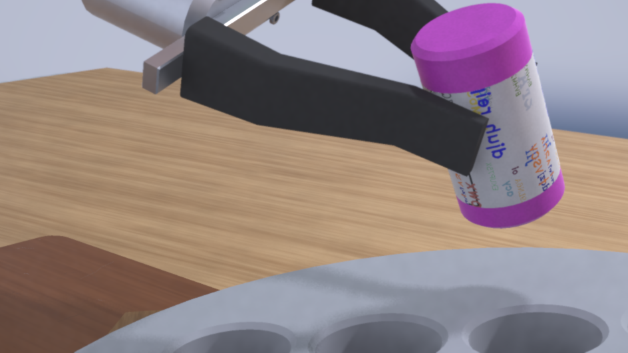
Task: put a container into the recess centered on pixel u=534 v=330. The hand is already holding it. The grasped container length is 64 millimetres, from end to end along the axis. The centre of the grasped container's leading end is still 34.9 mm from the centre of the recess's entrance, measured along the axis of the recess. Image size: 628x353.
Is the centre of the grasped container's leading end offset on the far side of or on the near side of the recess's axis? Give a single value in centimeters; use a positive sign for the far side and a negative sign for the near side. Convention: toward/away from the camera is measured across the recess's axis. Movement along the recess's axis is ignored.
+2.67
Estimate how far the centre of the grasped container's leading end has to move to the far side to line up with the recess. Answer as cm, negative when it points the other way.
-2.67
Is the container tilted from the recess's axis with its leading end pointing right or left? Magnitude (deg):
right, 9 deg
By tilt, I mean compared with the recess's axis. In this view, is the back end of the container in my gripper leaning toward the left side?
Yes
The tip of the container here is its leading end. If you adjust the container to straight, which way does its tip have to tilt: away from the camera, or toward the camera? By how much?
Toward the camera, 18 degrees
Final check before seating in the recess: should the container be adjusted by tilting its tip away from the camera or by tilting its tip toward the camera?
It should be adjusted by tilting its tip 18° toward the camera.
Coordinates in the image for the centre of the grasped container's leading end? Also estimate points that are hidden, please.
(512, 200)
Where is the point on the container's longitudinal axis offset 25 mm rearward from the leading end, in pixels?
(495, 136)
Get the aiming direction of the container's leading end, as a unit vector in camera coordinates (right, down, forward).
[0.32, 0.82, 0.47]
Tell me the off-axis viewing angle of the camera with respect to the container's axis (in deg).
57 deg
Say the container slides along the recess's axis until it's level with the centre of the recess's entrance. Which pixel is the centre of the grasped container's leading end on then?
(519, 300)
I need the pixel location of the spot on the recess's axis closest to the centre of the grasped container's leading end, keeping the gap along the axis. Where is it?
(526, 223)
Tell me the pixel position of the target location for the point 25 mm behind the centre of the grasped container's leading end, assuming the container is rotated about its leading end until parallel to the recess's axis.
(507, 125)
